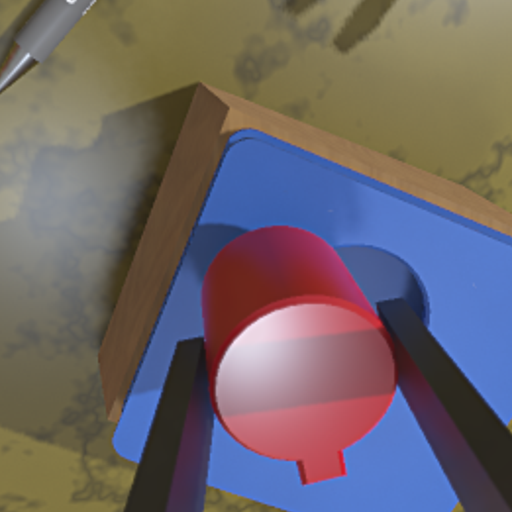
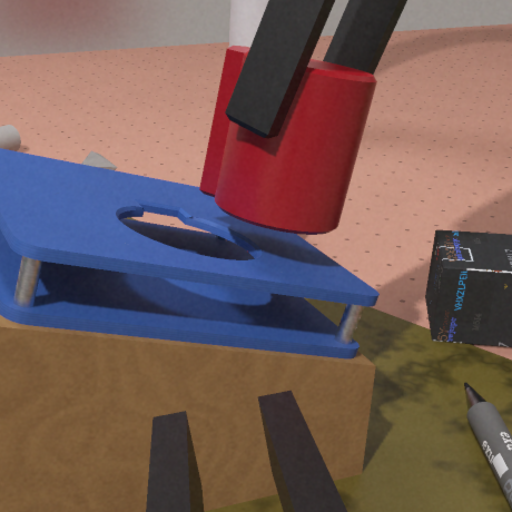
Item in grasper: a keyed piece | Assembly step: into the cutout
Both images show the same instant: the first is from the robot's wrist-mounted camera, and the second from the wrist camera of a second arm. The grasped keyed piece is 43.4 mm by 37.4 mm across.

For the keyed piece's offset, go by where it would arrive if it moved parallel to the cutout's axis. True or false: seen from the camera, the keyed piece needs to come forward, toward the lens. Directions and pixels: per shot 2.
True

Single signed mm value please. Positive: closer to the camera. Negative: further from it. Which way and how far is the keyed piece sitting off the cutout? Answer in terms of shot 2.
-8.9

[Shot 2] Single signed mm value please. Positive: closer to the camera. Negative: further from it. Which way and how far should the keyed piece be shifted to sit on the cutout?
8.9

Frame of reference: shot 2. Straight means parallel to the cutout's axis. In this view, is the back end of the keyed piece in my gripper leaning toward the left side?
Yes

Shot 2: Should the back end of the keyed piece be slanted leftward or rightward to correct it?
It should be slanted rightward.

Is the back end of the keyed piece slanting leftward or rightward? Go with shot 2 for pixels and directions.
It slants leftward.

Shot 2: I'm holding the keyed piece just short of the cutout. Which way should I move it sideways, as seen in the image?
Left.

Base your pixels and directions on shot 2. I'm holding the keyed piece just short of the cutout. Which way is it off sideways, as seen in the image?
Right.

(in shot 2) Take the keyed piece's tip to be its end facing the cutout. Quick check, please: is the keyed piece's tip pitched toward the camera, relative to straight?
No

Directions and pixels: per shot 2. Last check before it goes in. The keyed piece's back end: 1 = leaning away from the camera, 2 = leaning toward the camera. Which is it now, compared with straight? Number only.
2
